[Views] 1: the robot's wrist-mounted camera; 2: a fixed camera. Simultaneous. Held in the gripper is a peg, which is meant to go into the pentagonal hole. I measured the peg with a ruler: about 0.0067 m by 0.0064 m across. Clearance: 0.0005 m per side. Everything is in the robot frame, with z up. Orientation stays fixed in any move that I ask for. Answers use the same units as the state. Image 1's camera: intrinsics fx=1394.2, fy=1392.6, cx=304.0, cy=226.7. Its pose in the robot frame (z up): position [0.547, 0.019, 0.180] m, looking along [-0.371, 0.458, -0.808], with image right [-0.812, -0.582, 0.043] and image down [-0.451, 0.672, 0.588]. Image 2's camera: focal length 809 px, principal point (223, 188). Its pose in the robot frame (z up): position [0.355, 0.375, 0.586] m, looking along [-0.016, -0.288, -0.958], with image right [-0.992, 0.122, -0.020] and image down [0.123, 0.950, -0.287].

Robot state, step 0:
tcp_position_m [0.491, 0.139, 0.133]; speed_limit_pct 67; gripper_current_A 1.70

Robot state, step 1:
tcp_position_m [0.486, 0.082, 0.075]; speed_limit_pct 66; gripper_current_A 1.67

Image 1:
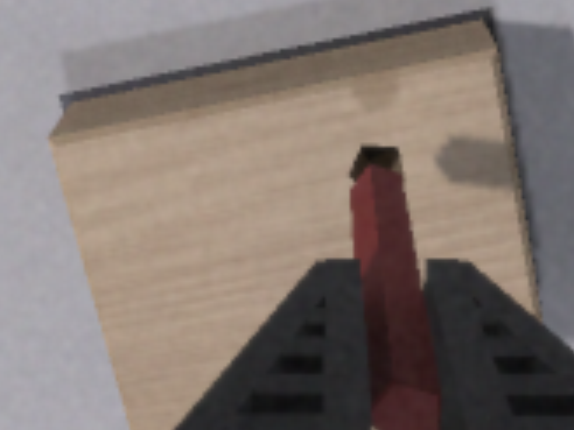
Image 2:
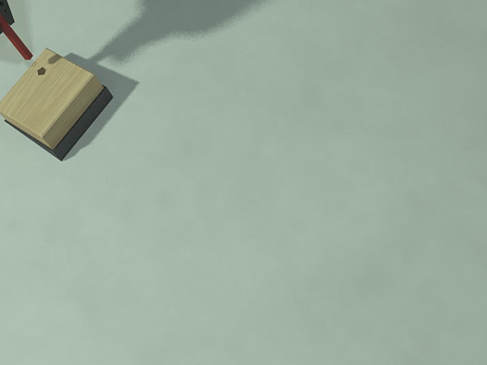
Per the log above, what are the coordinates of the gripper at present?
[0.486, 0.082, 0.075]

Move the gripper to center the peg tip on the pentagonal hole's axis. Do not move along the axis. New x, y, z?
[0.484, 0.084, 0.076]
